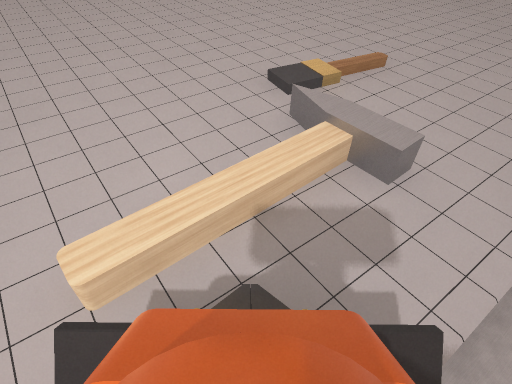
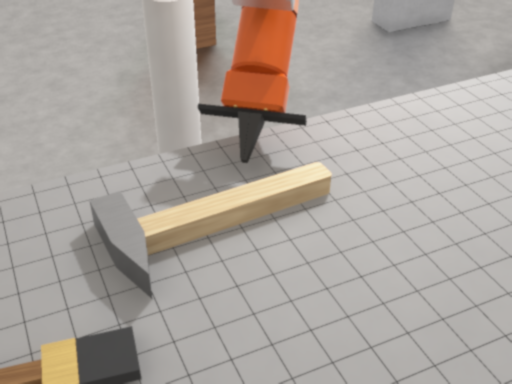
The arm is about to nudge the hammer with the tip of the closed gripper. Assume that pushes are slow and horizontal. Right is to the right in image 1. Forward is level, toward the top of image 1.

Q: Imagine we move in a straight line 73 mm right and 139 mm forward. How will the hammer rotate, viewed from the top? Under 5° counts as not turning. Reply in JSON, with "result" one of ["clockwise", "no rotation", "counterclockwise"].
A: {"result": "clockwise"}

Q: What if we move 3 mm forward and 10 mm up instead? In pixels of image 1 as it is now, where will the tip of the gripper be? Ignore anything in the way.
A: (250, 277)
